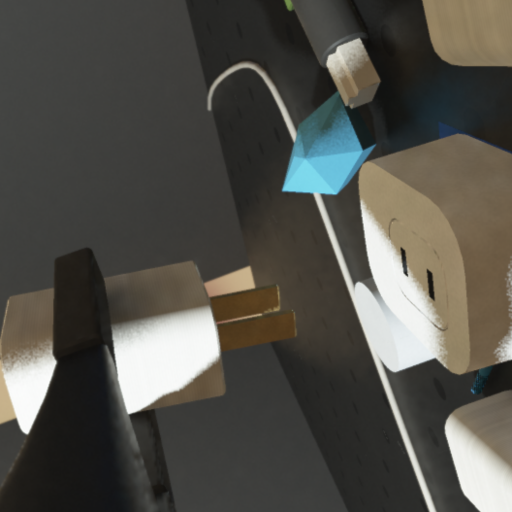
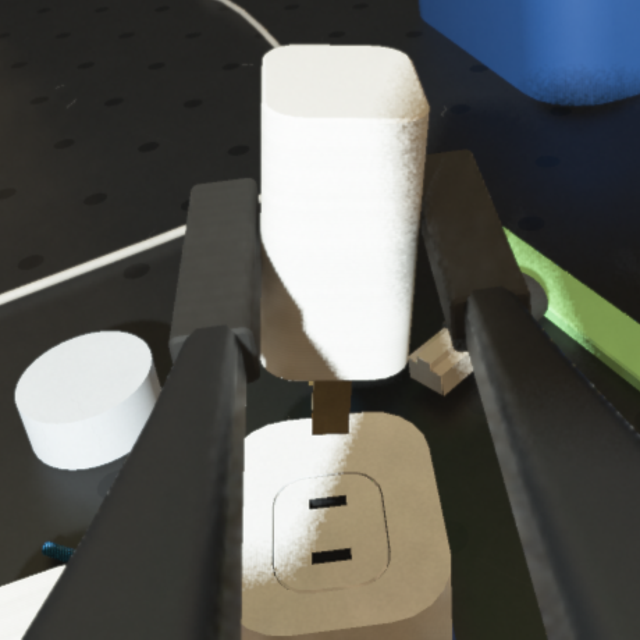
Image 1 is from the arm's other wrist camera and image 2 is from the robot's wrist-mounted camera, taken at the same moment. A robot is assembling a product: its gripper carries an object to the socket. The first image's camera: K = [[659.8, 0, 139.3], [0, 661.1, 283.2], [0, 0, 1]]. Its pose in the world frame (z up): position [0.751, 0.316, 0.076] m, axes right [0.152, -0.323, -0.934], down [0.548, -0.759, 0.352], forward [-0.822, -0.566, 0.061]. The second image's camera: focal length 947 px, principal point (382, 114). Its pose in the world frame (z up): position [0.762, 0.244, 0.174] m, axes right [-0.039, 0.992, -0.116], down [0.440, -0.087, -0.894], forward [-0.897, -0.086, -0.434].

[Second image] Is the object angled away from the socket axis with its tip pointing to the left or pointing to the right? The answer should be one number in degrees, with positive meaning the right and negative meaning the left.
-6
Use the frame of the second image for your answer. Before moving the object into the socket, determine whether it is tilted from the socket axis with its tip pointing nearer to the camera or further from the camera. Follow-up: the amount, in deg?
Nearer, 1°
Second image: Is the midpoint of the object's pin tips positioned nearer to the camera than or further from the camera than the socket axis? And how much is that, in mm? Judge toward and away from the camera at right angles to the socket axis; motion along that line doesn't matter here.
Nearer, 2 mm
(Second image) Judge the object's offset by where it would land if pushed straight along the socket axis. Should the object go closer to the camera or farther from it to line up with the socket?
Farther
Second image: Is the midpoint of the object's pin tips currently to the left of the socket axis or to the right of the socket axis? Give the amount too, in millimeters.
Right, 2 mm
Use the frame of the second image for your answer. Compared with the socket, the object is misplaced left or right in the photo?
Right
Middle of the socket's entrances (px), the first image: (417, 273)
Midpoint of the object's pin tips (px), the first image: (286, 309)
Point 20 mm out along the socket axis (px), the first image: (333, 298)
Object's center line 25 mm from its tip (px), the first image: (179, 330)
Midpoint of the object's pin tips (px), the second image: (327, 407)
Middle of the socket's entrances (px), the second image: (329, 528)
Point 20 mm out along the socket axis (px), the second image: (322, 450)
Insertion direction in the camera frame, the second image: [0.05, 0.90, 0.43]
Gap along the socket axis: 31 mm
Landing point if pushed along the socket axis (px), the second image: (339, 533)
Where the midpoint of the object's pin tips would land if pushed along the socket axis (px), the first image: (419, 269)
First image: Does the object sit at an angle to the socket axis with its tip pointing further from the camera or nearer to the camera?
Further
